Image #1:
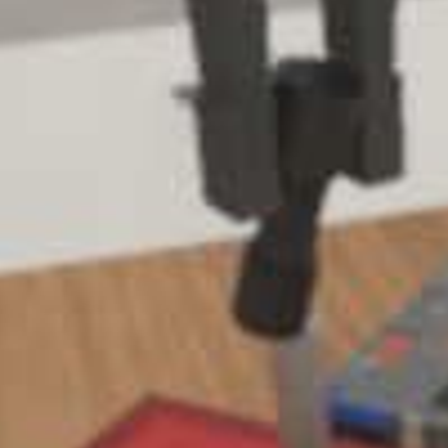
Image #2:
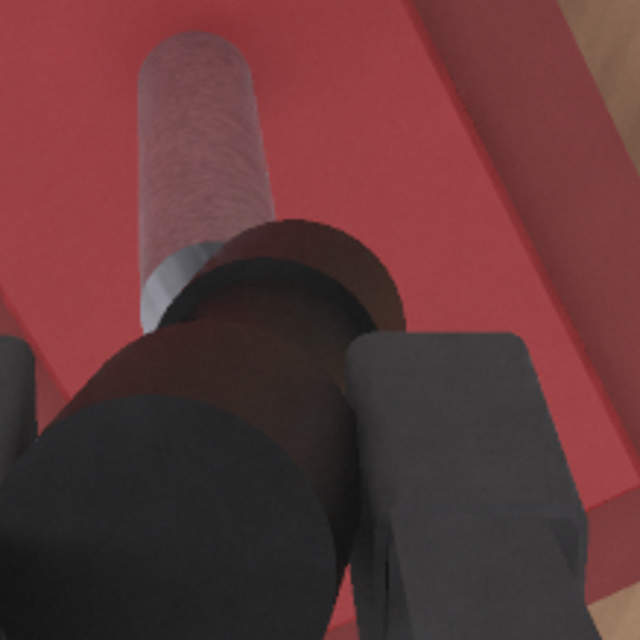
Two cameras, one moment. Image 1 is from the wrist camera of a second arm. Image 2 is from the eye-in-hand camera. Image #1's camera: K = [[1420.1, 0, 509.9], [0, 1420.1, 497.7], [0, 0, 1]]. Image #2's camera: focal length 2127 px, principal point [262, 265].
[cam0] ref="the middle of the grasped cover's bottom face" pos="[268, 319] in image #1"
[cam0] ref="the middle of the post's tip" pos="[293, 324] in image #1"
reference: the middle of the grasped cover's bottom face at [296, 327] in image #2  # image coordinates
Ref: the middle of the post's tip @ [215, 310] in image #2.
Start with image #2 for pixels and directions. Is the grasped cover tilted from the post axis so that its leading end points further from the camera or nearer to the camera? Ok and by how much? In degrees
further, 13°
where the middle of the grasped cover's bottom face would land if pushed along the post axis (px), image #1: [269, 332]
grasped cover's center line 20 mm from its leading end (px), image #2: [249, 409]
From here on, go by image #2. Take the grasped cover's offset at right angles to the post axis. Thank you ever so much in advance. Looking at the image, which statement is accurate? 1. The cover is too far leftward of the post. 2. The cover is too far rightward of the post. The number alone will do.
2
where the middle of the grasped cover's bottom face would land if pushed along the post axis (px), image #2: [293, 310]
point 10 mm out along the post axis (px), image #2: [221, 380]
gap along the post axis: 2.6 mm
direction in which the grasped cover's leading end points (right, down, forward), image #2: [0.14, -0.18, 0.97]
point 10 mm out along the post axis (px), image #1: [288, 273]
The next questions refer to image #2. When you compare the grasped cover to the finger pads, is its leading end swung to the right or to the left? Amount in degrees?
right, 10°
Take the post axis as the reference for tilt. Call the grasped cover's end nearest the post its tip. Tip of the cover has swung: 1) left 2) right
2
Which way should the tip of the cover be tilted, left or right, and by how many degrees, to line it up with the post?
Left, 10 degrees
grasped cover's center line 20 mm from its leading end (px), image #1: [289, 220]
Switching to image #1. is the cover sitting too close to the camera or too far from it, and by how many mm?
too close to the camera, 2.3 mm
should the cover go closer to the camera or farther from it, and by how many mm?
farther from the camera, 2.3 mm
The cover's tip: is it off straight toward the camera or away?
Away, by 5°.
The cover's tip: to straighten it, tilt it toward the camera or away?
Toward, by 5°.
